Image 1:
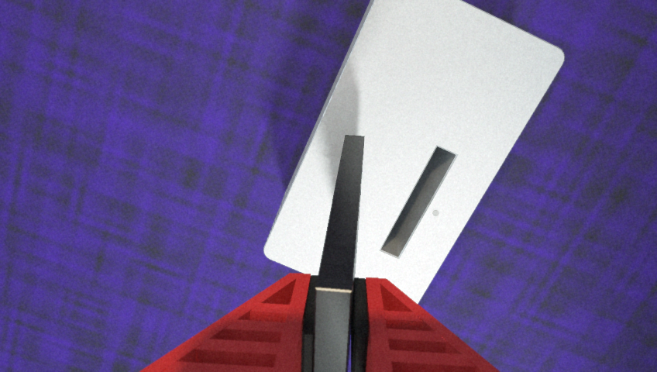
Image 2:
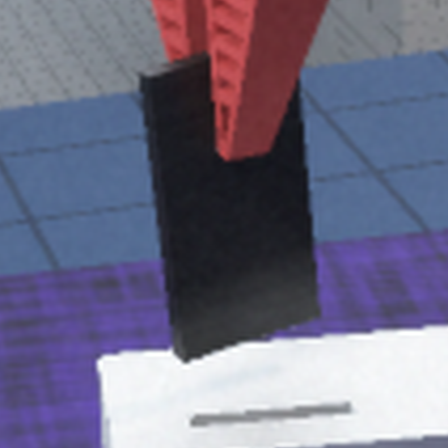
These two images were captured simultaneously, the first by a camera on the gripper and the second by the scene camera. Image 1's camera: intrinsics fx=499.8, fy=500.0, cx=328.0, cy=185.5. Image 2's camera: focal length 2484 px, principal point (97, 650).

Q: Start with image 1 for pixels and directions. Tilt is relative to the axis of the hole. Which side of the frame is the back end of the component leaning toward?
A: Left
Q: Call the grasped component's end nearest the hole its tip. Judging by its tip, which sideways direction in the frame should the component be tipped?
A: Left
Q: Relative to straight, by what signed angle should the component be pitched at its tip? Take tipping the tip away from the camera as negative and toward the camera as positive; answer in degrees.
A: -4°
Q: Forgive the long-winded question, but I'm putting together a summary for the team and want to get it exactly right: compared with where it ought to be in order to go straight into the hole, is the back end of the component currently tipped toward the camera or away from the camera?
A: Away
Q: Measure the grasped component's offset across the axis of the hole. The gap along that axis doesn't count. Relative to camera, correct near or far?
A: Far
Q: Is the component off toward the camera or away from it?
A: toward
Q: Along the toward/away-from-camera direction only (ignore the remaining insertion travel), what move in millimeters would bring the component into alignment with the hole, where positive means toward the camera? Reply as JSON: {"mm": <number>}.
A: {"mm": -9.2}
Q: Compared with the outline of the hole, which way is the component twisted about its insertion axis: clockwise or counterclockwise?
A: It's twisted counterclockwise.
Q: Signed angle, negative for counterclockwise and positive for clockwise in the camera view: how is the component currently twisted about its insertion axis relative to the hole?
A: -22°
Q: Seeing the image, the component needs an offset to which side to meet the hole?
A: The right
